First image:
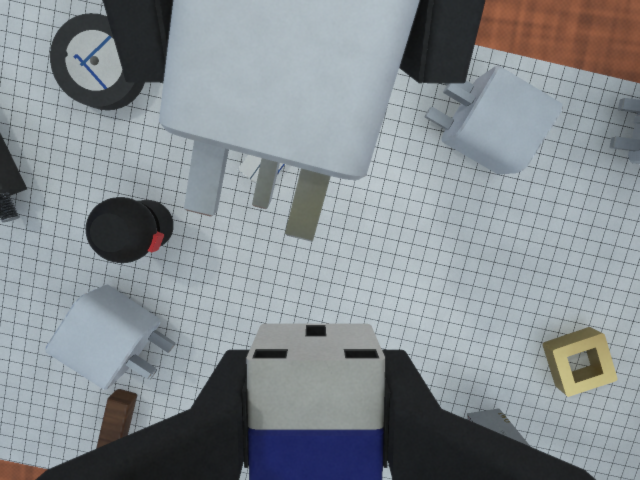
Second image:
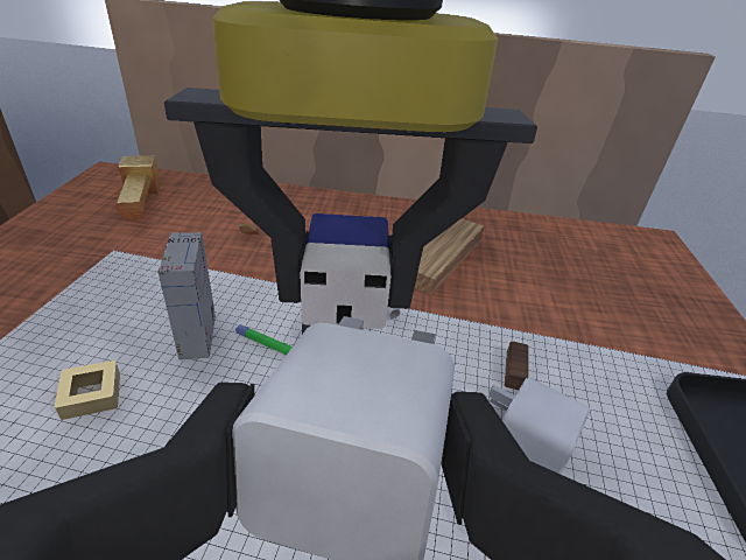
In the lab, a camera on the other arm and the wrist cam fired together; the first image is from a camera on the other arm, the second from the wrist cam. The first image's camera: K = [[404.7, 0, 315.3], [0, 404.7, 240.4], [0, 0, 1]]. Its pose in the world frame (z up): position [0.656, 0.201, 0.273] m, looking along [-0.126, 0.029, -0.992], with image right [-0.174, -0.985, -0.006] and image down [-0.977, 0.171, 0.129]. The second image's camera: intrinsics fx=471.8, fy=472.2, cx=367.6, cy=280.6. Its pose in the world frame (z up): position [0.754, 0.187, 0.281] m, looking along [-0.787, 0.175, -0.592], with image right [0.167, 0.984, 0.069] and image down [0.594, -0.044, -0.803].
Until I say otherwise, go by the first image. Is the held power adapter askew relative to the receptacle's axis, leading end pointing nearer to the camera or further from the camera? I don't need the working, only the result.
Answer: Further

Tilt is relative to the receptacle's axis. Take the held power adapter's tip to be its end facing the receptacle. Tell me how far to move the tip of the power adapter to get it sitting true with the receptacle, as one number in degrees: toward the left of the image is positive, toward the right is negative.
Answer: -14°

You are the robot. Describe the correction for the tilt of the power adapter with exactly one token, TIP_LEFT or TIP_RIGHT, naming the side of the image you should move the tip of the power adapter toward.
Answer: TIP_RIGHT

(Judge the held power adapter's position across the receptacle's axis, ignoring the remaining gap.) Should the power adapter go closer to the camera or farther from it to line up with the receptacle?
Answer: Farther

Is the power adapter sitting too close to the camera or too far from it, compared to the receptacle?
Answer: Too close
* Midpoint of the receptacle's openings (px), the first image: [315, 339]
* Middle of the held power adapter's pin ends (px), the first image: [257, 212]
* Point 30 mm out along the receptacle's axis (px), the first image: [315, 227]
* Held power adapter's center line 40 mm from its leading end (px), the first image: [295, 33]
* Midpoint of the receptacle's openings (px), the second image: [344, 300]
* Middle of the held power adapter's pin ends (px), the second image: [385, 356]
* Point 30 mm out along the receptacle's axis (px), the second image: [340, 358]
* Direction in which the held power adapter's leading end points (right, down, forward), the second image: [0.24, -0.37, 0.90]
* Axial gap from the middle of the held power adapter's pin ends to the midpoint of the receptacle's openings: 34.2 mm
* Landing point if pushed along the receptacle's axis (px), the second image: [383, 288]
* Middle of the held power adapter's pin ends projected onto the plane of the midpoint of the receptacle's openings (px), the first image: [259, 348]

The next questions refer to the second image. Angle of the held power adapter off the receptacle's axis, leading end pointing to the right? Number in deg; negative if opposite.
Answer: 14
